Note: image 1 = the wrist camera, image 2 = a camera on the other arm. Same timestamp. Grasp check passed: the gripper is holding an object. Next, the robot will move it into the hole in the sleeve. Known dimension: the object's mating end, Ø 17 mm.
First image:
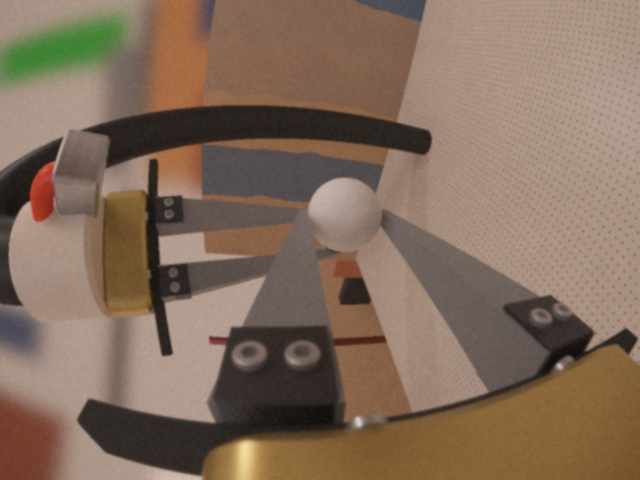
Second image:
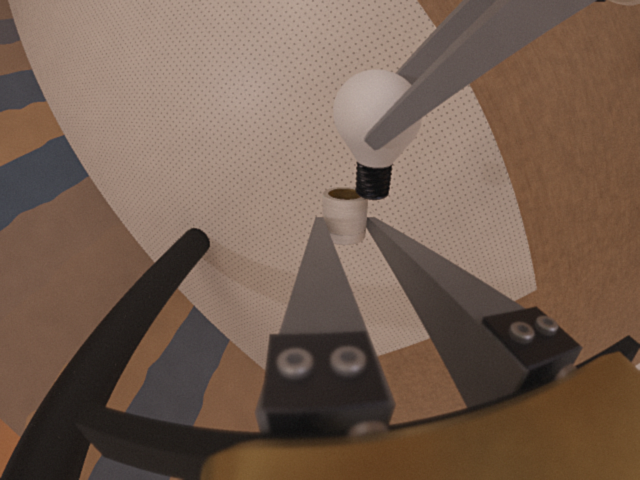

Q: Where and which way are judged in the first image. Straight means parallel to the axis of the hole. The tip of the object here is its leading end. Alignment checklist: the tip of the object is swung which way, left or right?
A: right

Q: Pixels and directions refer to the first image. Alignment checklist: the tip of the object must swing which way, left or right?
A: left

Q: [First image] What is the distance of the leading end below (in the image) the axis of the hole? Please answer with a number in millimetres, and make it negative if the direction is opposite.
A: 13.6

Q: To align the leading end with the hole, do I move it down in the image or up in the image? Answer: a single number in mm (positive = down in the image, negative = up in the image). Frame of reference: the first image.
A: -13.6

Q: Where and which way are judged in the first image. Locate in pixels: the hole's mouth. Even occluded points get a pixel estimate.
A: x=344, y=224

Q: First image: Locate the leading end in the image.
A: x=335, y=240

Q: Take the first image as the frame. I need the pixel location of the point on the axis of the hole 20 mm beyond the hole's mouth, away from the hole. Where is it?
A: x=355, y=212

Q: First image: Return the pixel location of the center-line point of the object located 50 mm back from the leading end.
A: x=348, y=205

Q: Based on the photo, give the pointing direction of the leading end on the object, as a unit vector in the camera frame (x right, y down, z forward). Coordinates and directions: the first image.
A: [-0.07, 0.35, 0.93]

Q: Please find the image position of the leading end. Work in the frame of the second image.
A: x=372, y=191

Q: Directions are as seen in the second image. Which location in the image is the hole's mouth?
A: x=345, y=193

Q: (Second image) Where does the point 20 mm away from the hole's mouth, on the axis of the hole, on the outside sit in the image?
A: x=346, y=155

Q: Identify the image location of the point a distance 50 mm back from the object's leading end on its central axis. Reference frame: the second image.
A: x=378, y=87

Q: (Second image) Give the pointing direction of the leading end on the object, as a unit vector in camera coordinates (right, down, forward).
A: [0.03, 0.78, 0.63]

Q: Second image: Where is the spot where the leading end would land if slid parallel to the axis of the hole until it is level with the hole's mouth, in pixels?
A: x=371, y=200

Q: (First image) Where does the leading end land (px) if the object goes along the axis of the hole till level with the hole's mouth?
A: x=333, y=242
